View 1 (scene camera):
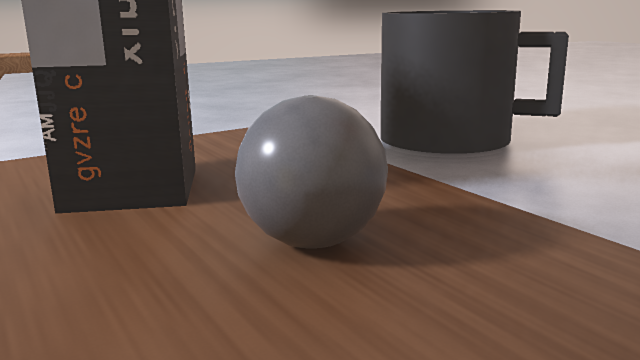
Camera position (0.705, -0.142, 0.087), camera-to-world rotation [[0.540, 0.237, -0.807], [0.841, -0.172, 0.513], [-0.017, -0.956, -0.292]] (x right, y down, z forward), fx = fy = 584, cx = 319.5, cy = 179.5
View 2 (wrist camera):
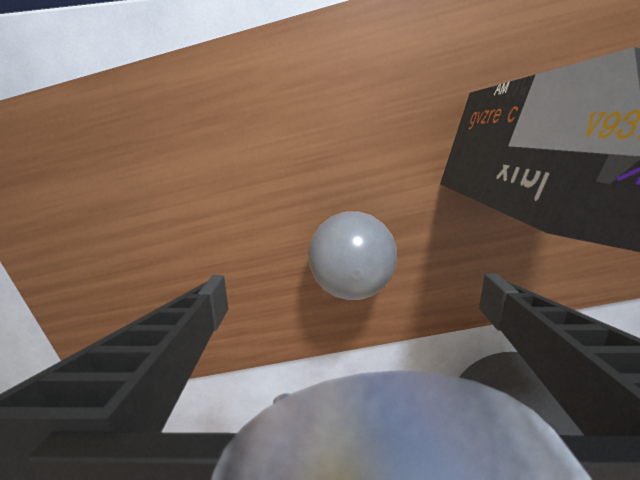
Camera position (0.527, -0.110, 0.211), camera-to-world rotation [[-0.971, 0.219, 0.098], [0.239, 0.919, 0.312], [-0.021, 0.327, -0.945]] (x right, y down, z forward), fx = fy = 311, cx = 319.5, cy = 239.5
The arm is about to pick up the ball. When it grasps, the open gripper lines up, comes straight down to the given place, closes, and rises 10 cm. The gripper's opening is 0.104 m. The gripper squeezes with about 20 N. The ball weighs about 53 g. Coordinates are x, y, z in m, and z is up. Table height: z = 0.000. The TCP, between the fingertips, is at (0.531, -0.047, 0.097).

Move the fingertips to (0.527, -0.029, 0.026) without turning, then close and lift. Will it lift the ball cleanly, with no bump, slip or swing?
Yes

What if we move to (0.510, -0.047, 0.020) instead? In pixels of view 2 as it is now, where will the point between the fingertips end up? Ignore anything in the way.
(376, 226)

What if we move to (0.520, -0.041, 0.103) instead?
(385, 306)

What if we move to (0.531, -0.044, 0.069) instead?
(349, 269)

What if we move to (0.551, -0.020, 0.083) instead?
(321, 334)
